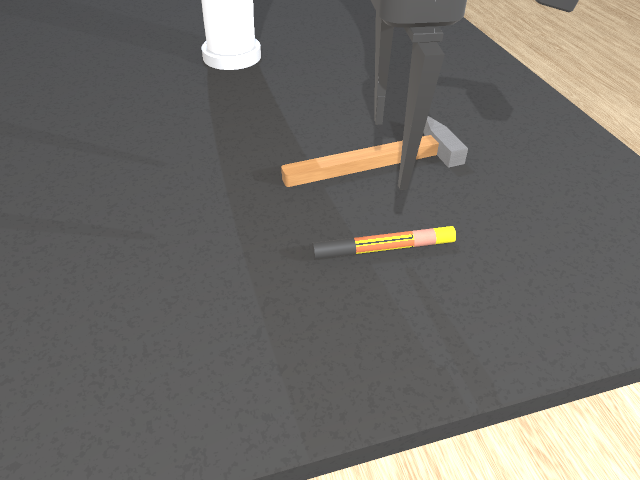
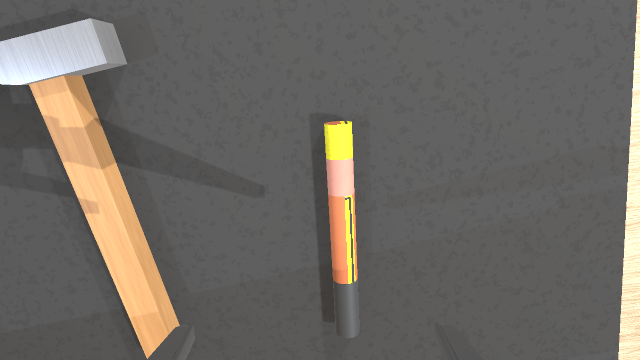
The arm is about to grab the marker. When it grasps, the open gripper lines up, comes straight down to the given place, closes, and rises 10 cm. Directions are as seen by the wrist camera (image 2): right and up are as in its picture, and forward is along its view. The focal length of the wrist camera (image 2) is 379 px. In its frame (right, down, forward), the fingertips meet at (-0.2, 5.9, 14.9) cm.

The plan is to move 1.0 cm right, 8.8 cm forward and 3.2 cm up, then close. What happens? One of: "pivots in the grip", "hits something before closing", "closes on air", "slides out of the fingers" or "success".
success
